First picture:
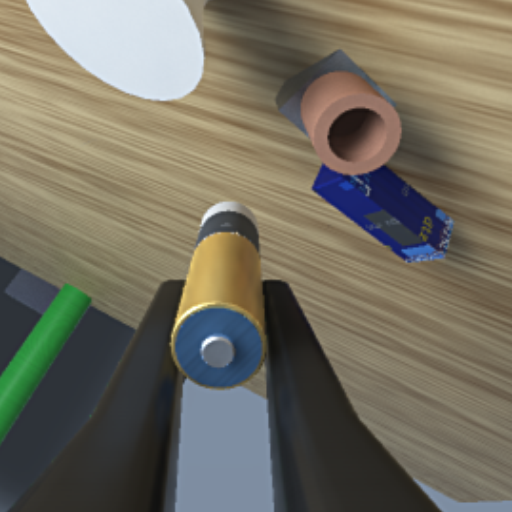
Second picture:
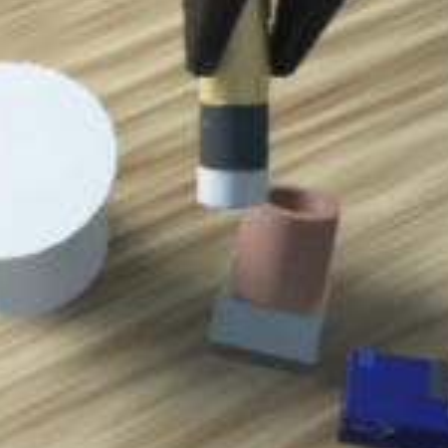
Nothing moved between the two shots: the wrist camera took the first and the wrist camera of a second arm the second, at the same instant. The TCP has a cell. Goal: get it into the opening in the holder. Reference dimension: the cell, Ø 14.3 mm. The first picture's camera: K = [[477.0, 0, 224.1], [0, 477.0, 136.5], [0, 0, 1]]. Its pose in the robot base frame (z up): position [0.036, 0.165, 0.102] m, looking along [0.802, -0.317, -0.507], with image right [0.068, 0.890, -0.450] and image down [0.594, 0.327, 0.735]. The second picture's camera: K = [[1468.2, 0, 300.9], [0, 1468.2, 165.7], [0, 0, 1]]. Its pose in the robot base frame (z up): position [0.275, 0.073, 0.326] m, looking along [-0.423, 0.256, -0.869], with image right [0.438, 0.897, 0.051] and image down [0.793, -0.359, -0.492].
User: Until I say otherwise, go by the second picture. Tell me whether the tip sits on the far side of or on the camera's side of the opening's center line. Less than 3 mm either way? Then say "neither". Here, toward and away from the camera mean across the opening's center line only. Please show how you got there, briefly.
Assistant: The second picture: tip at (233, 202), opening at (294, 200)
The first picture: tip at (229, 228), opening at (357, 135)
Let g be the gap along the axis, d the offset away from the second picture's camera, and s the offset to the right in the second picture
s ≈ -13.1 mm
In the second picture it looks -2.8 mm out along the axis: 0.94 g + 0.34 d + 0.01 s = -2.8
In the first picture it looks -38.6 mm across the axis (right is positive): 0.96 d + 0.27 s = -38.6
Solving: g = 10.4 mm, d = -36.5 mm
=> camera's side
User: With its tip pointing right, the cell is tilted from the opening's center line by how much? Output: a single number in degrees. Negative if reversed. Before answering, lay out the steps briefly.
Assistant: Tip at (233, 202)
30 mm back along its center line: (235, 57)
If it were straight, that would be at (258, 64)
The difference has a component of 24.4 px left
At about 4.96 px/mm, that's 24.4 / 4.96 = 4.9 mm
Its back end leans asin(4.9 / 30) = 9° that way, so its tip points right
=> +9
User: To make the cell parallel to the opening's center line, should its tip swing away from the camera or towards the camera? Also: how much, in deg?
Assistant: away, 8°
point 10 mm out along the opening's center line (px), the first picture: (368, 151)
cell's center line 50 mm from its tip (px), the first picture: (218, 348)
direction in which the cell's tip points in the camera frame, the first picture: [0.04, -0.17, 0.99]
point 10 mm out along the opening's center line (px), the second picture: (302, 160)
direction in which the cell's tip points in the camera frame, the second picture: [-0.02, 0.98, 0.18]
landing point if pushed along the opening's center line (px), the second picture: (224, 247)
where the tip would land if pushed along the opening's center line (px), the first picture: (229, 207)
